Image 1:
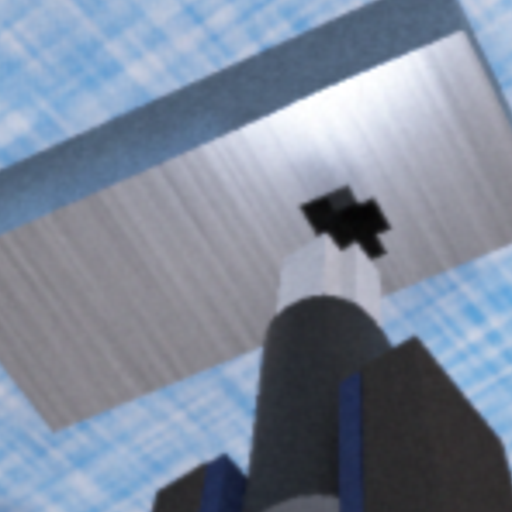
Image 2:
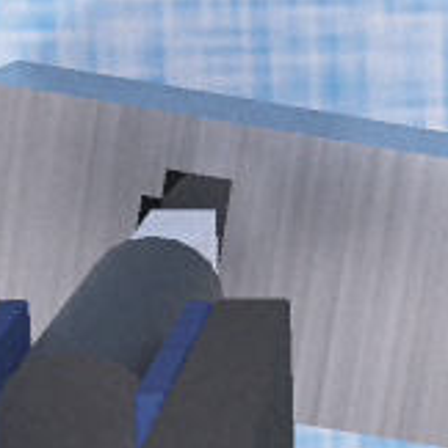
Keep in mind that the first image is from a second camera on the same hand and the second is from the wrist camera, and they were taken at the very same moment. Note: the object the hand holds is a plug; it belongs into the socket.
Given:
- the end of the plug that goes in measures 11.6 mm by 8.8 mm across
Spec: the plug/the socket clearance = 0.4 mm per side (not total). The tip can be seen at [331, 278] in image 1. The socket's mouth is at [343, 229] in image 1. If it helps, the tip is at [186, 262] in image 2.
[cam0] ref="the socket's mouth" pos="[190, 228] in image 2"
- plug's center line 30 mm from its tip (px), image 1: [327, 442]
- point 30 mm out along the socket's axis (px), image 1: [354, 389]
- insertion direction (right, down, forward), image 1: [-0.03, -0.38, 0.93]
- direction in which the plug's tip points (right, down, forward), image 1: [0.01, -0.29, 0.96]
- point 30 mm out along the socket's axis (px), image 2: [137, 289]
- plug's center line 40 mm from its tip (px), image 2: [95, 413]
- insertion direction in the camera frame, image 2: [-0.02, -0.11, 0.99]
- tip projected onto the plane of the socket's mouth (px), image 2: [203, 241]
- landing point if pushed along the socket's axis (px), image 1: [329, 227]

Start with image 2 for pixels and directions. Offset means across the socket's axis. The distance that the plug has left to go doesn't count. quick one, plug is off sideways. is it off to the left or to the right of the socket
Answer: to the right

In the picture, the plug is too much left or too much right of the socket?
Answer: Too much right

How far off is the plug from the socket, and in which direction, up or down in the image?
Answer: 1.5 mm down

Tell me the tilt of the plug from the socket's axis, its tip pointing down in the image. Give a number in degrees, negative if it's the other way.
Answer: -6

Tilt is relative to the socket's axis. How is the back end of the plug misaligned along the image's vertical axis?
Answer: Tilted down

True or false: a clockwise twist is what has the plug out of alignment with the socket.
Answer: False

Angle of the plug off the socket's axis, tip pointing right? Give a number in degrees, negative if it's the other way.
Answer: 1

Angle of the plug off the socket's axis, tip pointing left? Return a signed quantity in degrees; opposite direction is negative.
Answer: -1

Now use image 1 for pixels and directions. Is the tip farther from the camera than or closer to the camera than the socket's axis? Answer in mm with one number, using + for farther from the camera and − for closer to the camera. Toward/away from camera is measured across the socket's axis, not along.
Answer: -0.5

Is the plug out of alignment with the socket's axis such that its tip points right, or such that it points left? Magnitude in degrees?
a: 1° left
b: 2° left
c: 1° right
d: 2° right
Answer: d

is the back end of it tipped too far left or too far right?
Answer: left
